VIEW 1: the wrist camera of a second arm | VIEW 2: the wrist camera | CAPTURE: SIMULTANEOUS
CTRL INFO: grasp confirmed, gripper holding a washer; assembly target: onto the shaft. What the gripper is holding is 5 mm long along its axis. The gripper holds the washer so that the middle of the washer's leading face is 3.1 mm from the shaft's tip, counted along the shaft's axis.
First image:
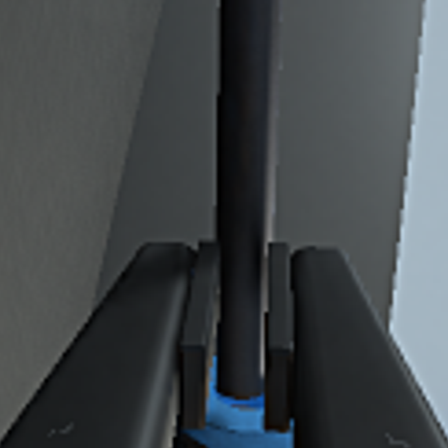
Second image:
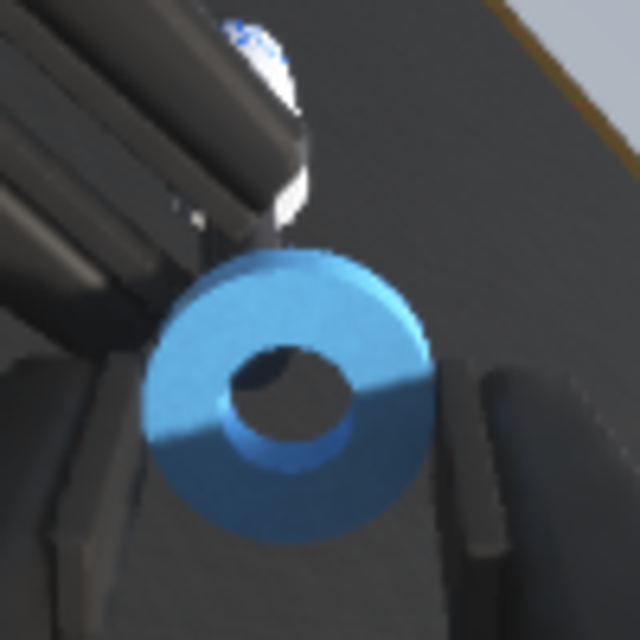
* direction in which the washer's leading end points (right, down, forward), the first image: [0.12, -0.92, -0.37]
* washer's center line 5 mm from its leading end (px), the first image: (243, 423)
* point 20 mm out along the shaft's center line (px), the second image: (248, 441)
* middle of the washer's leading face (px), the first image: (247, 390)
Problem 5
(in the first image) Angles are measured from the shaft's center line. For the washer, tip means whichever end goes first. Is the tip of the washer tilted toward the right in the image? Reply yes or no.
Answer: yes
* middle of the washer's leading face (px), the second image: (290, 382)
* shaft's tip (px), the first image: (241, 384)
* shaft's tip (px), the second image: (243, 344)
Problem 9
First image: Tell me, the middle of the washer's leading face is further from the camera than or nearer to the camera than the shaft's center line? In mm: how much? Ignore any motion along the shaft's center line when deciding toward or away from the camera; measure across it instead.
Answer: 3.4 mm further
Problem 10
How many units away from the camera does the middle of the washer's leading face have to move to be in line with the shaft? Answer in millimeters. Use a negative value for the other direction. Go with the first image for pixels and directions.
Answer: -3.4
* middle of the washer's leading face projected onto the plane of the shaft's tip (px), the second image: (289, 369)
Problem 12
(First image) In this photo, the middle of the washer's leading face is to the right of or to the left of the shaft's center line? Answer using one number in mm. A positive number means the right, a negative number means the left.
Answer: 0.8
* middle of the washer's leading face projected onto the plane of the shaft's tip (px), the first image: (247, 370)
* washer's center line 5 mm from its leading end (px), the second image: (288, 409)
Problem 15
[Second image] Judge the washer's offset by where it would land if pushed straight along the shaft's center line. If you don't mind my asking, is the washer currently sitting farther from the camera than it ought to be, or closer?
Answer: farther
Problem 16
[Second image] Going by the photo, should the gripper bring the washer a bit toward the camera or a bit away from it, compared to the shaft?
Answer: A bit toward the camera, 1.9 mm.
